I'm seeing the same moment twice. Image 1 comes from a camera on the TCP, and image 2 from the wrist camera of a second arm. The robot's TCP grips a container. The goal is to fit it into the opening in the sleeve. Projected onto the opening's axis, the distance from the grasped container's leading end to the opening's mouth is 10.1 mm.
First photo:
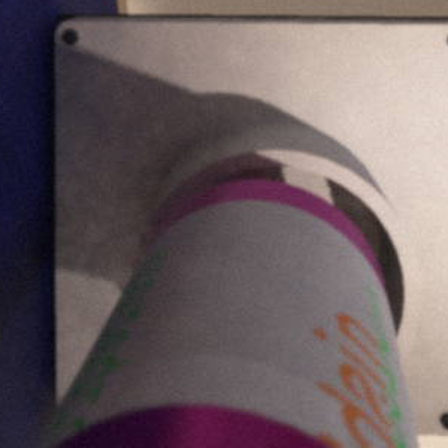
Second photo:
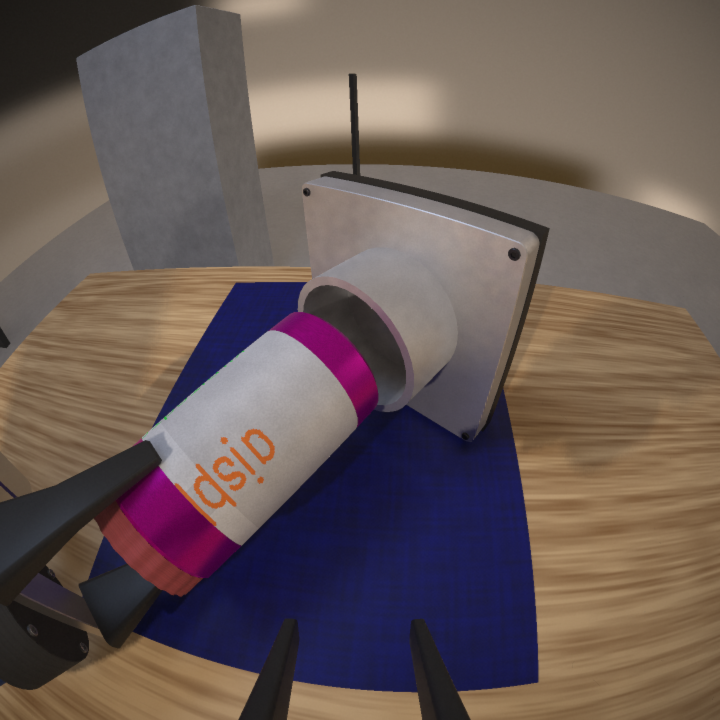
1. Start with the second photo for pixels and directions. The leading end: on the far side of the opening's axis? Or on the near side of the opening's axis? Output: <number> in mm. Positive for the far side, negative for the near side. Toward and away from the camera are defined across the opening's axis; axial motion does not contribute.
6
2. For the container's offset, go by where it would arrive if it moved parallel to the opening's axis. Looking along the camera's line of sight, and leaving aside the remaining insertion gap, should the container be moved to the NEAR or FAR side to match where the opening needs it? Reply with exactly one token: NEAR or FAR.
NEAR
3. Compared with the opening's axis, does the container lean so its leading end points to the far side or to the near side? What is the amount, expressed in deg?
3.3° to the near side
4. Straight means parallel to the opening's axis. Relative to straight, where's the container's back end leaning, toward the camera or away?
It's leaning away from the camera.
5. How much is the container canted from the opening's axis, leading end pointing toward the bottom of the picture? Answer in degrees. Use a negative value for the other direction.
-4.7
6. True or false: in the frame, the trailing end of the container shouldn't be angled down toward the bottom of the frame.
True
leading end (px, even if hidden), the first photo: [260, 296]
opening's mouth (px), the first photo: [275, 293]
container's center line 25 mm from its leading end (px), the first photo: [252, 351]
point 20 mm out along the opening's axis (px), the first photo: [278, 330]
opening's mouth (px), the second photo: [349, 348]
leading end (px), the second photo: [331, 362]
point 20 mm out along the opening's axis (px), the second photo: [321, 370]
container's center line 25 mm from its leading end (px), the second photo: [295, 395]
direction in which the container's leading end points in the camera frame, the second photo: [0.64, -0.61, 0.47]
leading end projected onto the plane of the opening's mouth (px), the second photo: [345, 351]
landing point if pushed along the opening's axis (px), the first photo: [259, 279]
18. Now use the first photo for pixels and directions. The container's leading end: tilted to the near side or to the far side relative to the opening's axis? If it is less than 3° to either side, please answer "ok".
ok
